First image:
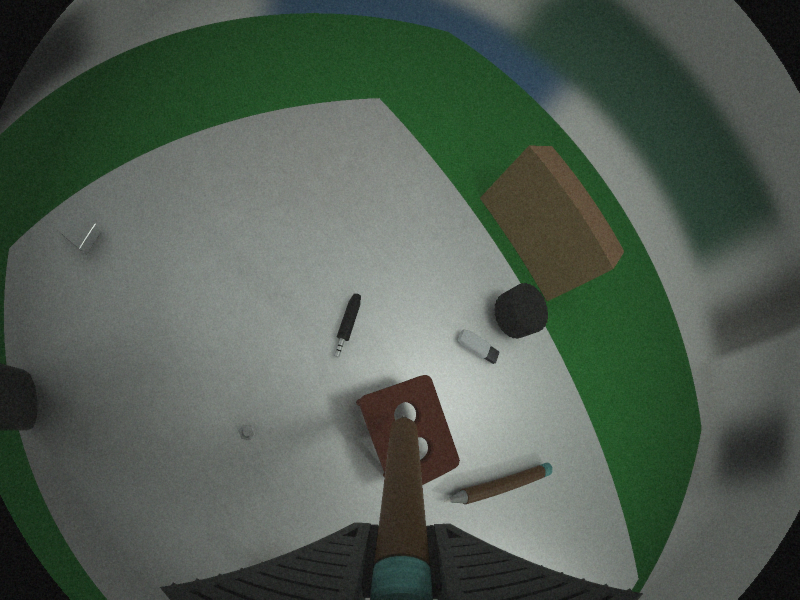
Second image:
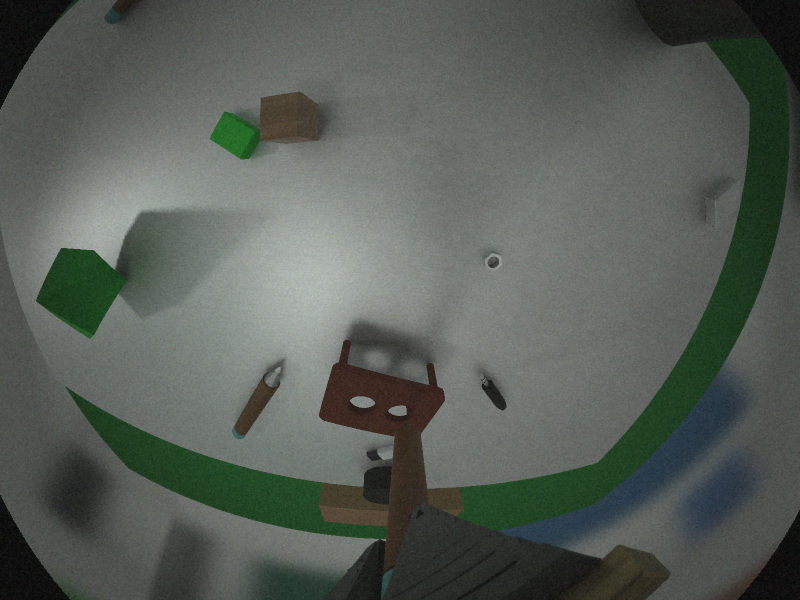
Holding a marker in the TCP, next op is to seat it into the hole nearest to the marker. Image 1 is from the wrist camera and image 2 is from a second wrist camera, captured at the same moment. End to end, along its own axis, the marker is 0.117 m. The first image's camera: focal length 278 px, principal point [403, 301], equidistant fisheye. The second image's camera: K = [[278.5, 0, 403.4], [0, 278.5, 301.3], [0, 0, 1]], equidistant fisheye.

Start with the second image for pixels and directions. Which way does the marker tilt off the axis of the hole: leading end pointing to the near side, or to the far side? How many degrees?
29° to the far side
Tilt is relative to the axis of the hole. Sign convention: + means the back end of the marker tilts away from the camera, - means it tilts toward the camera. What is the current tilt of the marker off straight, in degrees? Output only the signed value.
-29
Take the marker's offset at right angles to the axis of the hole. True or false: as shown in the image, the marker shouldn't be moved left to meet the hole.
False
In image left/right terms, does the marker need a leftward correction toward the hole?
Yes
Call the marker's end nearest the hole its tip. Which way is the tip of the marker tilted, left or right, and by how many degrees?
Right, 2 degrees
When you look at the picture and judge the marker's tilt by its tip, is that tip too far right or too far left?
The tip is too far right.
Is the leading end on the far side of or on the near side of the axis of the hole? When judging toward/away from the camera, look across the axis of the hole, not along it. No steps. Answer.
near side
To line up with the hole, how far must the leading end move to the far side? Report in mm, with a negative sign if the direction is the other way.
4.7
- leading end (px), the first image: [403, 416]
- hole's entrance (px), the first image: [407, 415]
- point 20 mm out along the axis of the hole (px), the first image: [420, 416]
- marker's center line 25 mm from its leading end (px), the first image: [403, 436]
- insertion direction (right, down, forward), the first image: [-0.35, 0.33, 0.88]
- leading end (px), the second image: [407, 423]
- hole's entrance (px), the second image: [400, 415]
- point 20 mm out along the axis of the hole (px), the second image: [401, 441]
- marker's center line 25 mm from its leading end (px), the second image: [407, 443]
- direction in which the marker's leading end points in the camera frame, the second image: [0.00, 0.00, 1.00]
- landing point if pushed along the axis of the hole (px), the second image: [406, 410]
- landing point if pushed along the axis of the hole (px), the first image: [398, 415]
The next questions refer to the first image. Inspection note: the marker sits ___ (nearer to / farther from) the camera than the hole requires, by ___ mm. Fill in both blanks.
Nearer to, 6.0 mm
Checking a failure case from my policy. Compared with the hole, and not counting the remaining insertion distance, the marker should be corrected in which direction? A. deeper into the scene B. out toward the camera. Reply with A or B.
A
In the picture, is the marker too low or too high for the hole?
It's too low in the picture.
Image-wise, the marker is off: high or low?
Low
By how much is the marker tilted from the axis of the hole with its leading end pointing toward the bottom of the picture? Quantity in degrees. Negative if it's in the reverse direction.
-23
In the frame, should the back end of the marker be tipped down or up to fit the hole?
up
